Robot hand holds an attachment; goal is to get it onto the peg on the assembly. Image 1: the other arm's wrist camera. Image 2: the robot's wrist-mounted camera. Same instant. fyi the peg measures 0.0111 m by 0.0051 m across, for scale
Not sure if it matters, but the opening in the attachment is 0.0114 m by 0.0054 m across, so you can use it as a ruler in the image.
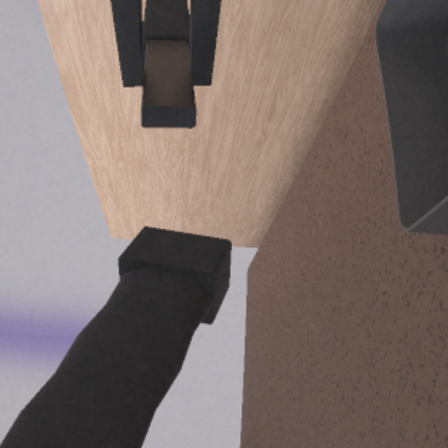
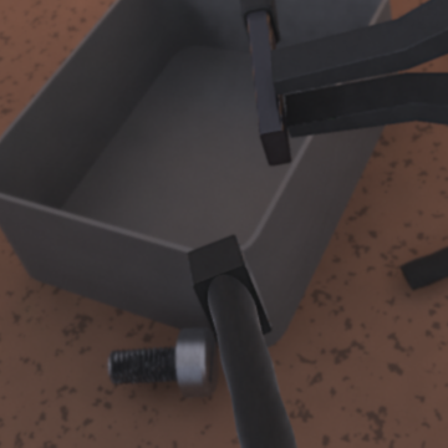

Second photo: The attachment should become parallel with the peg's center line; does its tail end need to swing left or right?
left
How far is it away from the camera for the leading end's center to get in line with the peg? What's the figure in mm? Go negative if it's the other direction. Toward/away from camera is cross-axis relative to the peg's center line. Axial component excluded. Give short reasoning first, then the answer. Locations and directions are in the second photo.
The second photo: leading end at [224, 274], peg at [276, 148]
The first photo: leading end at [186, 256], peg at [168, 117]
Let g be the gap along the axis, d the offset away from the second photo's camera, and s the offset to the right in the second photo
s ≈ -12.7 mm
In the second photo it looks 23.1 mm out along the axis: 0.77 g + 0.64 d + 0.03 s = 23.1
In the first photo it looks 2.5 mm across the axis (right is positive): 0.98 d + 0.19 s = 2.5
Solving: g = 26.3 mm, d = 5.0 mm
=> -5.0
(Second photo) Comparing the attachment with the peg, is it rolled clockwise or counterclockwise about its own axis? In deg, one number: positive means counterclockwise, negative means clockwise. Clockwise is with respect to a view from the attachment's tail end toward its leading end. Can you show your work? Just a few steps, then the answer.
Across its leading end, its midline runs from [199, 284] to [248, 265]
Matched to the peg, that would run from [199, 282] to [249, 266]
So it's rolled about 4° counterclockwise
=> +4
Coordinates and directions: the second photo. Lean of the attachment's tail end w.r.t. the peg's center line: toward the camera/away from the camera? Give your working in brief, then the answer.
If it were straight, the attachment would be seen about 58° from end-on
It's seen about 35° from end-on
Its tail end leans 58 - 35 = 23° toward the camera, so its leading end points away from the camera
=> toward
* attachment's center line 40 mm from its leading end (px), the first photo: [82, 425]
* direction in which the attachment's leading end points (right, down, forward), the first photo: [0.31, -0.48, 0.82]
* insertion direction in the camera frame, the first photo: [-0.05, -0.68, 0.73]
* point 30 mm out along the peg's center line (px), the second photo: [291, 271]
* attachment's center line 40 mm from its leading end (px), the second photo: [263, 424]
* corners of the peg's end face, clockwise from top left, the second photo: [258, 134], [283, 129], [292, 162], [269, 167]
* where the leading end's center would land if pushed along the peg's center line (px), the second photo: [217, 169]
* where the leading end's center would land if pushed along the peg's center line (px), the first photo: [181, 171]
